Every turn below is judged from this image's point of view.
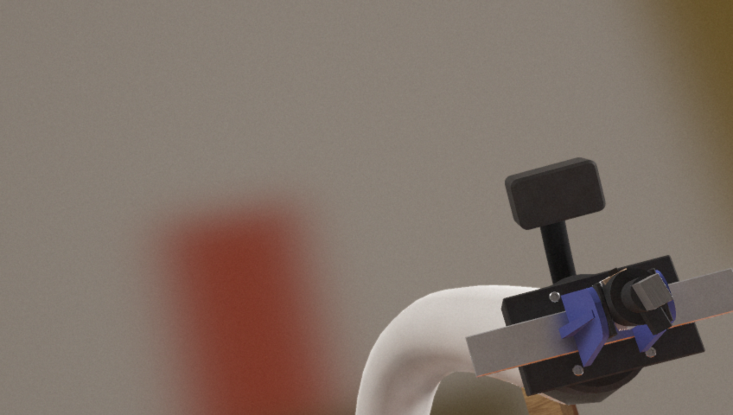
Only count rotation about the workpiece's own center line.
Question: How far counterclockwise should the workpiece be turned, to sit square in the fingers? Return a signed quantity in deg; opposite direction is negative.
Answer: -13
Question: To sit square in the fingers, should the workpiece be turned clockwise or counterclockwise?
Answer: Clockwise
